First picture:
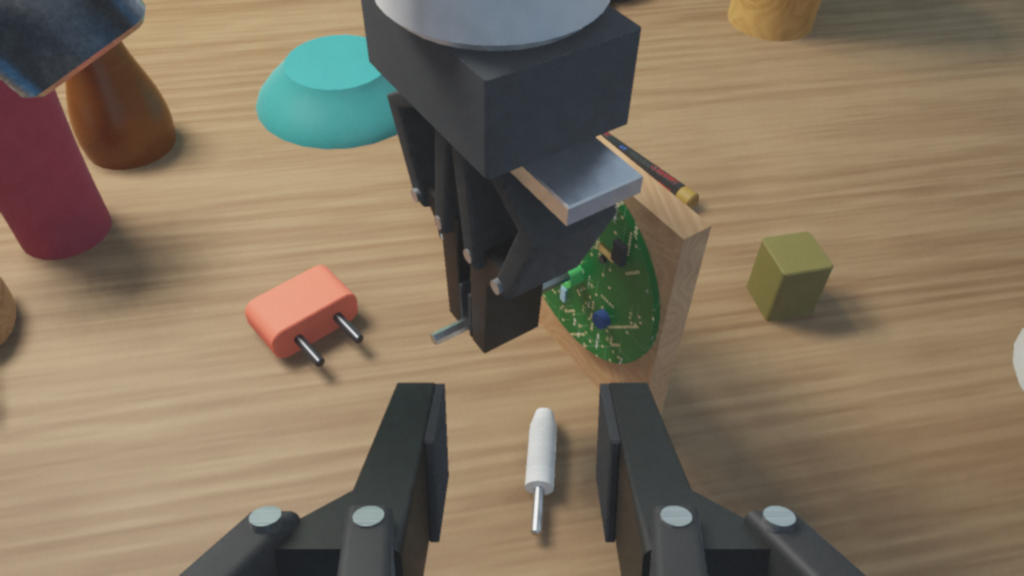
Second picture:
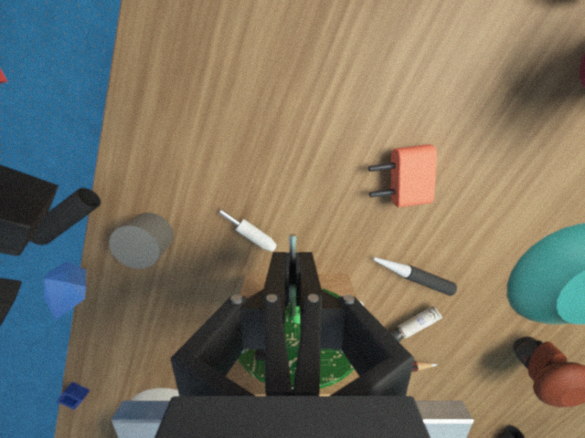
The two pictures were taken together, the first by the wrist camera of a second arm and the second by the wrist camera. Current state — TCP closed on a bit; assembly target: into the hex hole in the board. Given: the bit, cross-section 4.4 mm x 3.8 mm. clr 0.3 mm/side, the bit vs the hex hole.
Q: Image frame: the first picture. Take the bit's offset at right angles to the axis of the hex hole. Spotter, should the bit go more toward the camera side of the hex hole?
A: No
